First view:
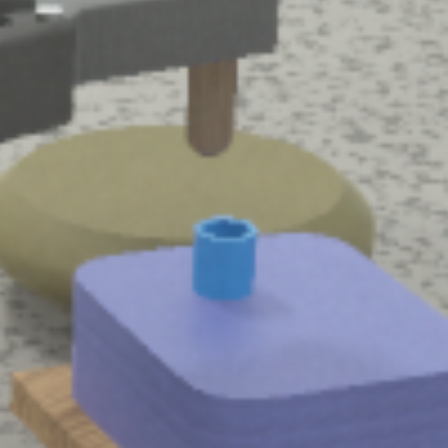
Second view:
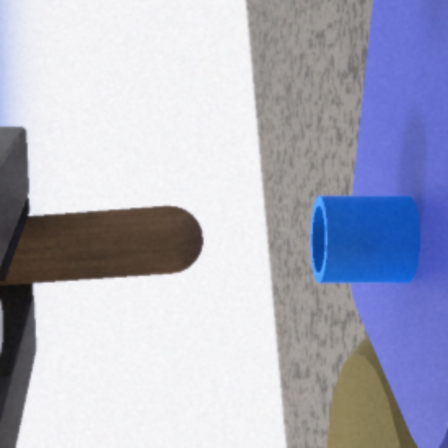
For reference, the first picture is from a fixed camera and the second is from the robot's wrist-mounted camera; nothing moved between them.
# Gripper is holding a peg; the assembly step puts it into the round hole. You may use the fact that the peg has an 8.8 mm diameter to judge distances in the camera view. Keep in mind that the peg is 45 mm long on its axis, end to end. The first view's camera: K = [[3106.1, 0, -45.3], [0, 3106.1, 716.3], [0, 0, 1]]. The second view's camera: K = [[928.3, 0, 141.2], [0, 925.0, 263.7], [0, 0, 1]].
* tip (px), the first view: x=208, y=155
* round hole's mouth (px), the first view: x=225, y=229
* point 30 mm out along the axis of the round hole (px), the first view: x=234, y=73
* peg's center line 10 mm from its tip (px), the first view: x=211, y=101
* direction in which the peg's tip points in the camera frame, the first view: [-0.02, 0.92, 0.39]
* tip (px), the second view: x=203, y=237
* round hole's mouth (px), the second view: x=318, y=239
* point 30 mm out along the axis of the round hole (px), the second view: x=94, y=239
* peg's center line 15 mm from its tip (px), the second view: x=86, y=245
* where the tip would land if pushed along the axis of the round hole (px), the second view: x=328, y=237
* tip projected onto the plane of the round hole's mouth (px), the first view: x=204, y=238
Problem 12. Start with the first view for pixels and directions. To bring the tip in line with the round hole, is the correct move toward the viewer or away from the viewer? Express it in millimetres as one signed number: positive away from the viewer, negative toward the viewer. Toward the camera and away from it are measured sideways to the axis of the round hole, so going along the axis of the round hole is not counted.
5.1
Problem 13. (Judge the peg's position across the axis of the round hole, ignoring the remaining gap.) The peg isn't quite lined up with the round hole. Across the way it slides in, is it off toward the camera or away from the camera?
toward
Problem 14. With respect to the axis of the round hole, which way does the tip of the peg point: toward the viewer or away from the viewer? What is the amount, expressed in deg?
7° toward
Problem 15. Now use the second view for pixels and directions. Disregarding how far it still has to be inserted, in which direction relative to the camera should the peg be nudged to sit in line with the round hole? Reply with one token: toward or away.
away
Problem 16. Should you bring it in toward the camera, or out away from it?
Out away from it
